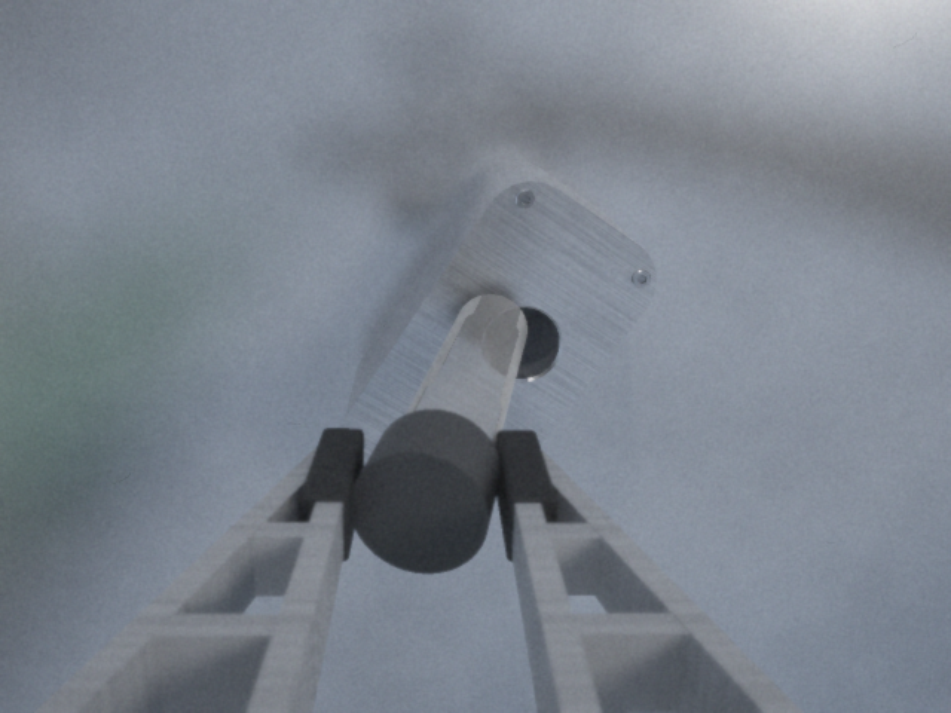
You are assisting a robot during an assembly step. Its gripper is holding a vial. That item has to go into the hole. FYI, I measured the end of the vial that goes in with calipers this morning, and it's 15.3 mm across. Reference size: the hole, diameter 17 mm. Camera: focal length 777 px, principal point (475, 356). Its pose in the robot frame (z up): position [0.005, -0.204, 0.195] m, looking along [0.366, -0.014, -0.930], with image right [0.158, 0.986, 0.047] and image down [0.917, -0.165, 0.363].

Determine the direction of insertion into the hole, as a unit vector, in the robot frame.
[0.00, 0.00, -1.00]
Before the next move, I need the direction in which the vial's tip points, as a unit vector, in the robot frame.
[0.02, 0.20, -0.98]
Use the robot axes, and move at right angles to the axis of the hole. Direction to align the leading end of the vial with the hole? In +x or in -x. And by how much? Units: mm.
+x, 6.6 mm
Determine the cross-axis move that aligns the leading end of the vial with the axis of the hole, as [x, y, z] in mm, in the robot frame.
[6.6, 6.0, 0.0]
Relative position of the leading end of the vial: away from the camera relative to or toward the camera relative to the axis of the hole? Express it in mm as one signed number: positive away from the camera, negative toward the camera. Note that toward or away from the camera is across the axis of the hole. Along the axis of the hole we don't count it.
-7.1
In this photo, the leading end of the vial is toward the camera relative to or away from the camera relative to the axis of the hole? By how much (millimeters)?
toward, 7.1 mm
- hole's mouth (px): (522, 344)
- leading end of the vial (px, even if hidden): (492, 327)
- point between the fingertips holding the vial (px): (429, 456)
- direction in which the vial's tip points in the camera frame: [0.15, -0.37, 0.92]
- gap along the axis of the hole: 3.8 mm
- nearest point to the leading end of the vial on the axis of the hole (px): (523, 350)
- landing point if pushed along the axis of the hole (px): (491, 321)
